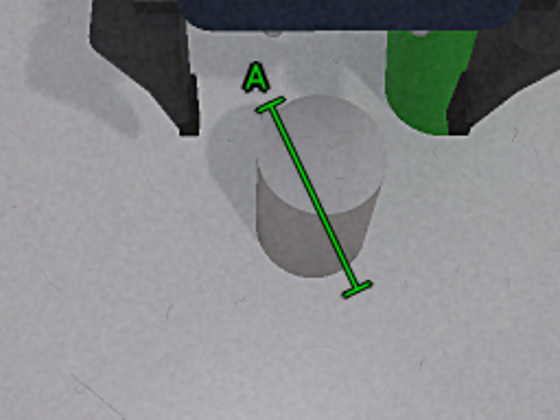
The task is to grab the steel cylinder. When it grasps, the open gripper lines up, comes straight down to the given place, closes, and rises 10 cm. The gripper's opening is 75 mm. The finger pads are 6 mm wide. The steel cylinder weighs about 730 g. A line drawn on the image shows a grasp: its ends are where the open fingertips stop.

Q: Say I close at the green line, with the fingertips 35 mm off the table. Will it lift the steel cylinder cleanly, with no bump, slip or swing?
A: Yes
